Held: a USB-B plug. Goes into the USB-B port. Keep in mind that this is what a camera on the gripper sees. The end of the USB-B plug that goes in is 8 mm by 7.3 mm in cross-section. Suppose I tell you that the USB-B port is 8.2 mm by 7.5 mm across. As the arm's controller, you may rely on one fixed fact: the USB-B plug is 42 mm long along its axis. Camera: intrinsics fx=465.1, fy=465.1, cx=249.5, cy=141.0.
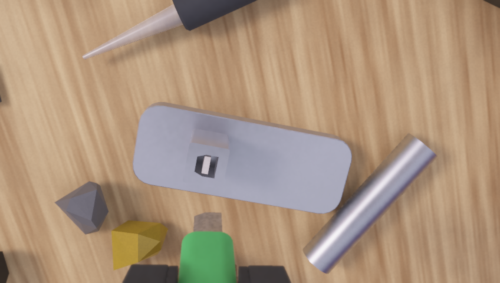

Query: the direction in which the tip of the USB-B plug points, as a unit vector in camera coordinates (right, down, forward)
[-0.08, -0.36, 0.93]
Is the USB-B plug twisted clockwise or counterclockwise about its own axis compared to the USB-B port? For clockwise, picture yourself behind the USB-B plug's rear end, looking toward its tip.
Counterclockwise
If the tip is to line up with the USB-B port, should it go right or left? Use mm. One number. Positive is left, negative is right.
1.6
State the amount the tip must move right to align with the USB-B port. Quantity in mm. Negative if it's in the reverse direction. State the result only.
-1.6
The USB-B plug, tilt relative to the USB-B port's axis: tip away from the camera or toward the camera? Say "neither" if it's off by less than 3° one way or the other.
Toward
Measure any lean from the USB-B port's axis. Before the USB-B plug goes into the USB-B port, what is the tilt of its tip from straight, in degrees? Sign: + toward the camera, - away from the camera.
+6°
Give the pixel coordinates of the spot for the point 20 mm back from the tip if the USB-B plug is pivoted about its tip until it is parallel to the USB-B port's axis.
(205, 262)
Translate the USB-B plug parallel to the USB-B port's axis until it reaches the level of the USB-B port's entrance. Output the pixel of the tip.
(210, 175)
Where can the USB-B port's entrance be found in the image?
(206, 166)
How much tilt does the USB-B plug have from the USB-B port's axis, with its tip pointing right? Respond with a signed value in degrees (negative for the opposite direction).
-2
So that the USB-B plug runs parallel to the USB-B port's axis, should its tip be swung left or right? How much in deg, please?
Right, 2°
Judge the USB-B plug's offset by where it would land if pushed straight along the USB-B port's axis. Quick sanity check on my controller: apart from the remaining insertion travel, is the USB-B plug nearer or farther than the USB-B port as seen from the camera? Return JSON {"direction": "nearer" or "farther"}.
{"direction": "farther"}
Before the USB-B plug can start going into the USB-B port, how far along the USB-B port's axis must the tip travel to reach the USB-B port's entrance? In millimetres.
40.7 mm
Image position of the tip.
(207, 224)
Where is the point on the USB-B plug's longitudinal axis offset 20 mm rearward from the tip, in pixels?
(207, 269)
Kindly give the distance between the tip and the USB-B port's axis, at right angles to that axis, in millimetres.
3.7 mm
